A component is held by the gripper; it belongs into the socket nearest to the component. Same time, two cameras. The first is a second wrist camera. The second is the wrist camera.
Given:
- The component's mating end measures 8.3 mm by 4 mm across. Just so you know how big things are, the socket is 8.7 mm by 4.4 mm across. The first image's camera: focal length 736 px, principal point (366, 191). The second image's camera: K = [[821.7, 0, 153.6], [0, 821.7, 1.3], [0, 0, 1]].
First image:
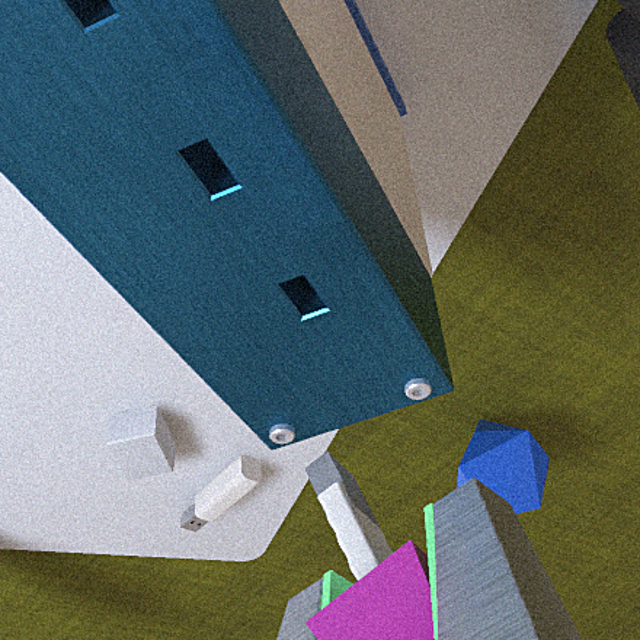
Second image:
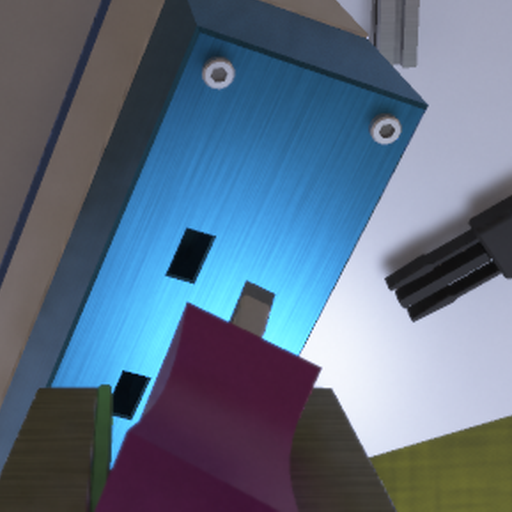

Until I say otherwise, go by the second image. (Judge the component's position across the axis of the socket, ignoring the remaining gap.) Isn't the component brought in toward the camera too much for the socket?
Yes
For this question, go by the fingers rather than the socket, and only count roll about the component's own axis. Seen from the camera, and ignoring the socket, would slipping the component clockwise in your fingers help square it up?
No
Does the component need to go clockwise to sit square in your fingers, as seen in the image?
No
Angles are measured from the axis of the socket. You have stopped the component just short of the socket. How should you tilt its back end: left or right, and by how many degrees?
Right, 17°
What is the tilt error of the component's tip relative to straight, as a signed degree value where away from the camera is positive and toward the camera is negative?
+13°
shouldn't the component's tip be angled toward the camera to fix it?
yes
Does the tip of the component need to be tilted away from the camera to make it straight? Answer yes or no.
no
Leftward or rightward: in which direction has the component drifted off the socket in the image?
Rightward
